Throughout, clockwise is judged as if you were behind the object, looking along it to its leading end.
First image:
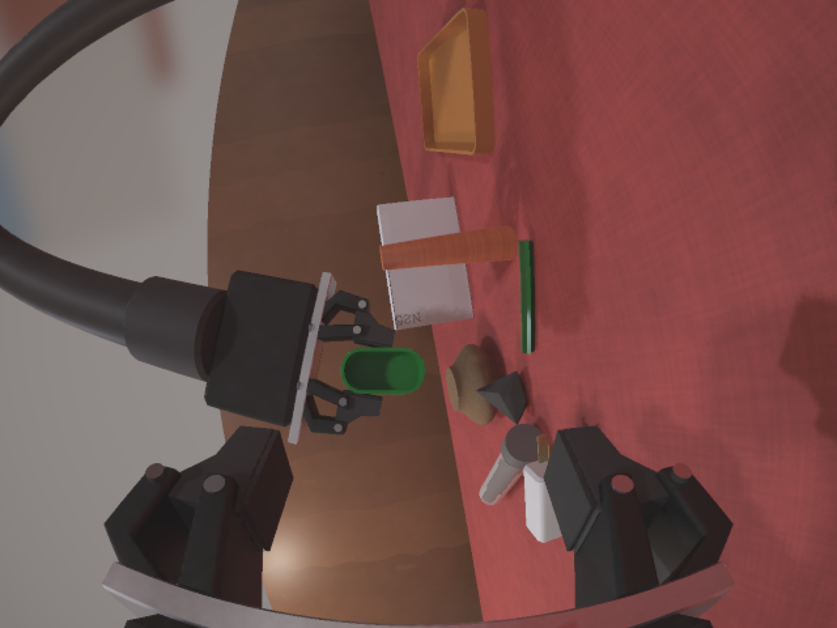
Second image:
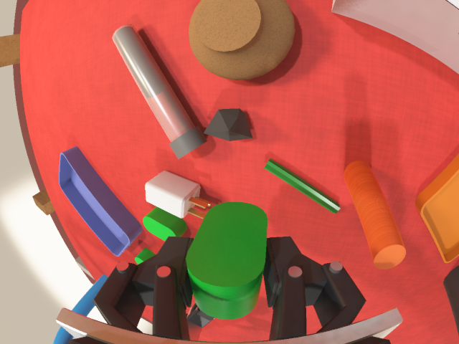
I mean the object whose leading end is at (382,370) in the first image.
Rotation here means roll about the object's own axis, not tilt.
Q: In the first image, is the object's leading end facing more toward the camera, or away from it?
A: toward
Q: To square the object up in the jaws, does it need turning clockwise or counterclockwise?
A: counterclockwise
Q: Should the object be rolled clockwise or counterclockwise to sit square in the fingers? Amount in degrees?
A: counterclockwise, 11°
